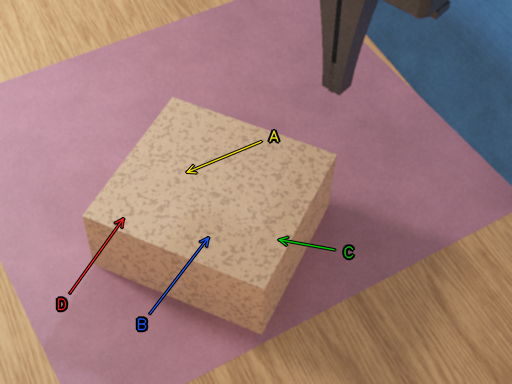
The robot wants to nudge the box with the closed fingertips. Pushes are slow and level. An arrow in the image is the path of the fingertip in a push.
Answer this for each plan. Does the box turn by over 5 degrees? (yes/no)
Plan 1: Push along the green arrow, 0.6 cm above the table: no
